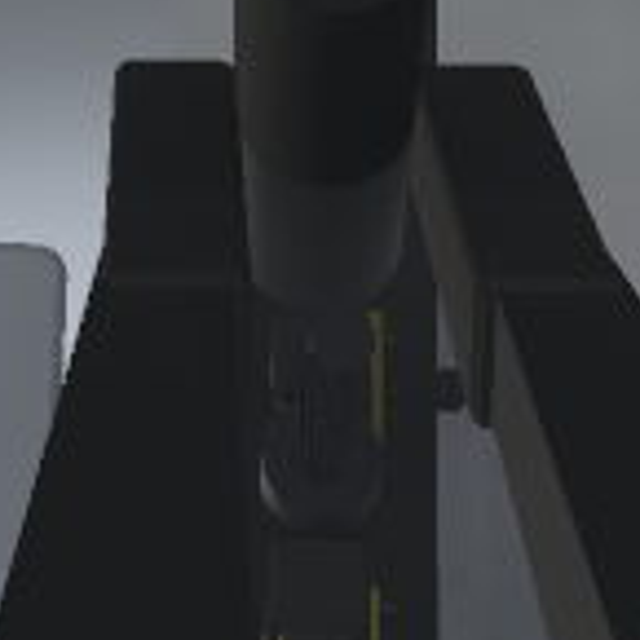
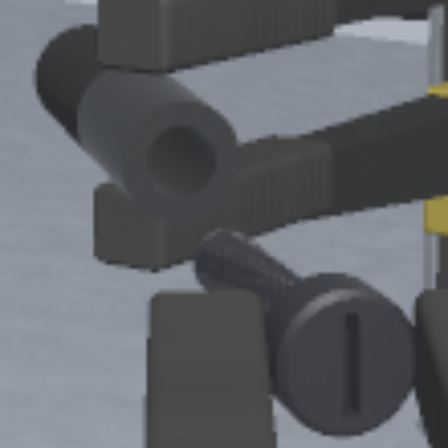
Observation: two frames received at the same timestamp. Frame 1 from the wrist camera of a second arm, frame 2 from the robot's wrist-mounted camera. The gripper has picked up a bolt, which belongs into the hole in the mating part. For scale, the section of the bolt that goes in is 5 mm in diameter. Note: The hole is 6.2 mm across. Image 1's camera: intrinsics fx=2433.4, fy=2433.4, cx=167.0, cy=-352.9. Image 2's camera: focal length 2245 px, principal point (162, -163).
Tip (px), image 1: (341, 335)
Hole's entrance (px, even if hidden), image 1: (319, 234)
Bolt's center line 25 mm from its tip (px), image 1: (320, 466)
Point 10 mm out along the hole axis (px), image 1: (316, 300)
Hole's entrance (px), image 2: (181, 161)
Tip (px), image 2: (223, 260)
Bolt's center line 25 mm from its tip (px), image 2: (336, 353)
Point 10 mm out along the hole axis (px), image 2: (214, 191)
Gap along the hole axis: 22 mm
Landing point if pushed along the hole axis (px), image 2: (150, 187)
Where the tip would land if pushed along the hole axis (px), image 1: (351, 195)

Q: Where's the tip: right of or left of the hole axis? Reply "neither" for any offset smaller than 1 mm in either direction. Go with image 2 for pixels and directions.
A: Left

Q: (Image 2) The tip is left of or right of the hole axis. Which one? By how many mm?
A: Left, 3 mm

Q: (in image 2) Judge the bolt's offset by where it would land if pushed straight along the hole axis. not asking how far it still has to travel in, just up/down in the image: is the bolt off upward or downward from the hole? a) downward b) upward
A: a

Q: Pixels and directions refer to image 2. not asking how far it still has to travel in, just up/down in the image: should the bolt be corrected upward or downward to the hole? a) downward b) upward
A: b

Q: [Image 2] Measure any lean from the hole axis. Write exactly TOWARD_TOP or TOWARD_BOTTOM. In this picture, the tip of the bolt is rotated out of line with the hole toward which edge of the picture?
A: TOWARD_BOTTOM

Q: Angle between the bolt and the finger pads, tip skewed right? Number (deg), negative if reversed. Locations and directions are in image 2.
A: -16

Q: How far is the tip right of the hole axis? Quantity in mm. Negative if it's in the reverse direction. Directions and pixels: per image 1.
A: 2

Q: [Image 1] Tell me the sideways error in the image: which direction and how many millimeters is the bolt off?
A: Right, 2 mm
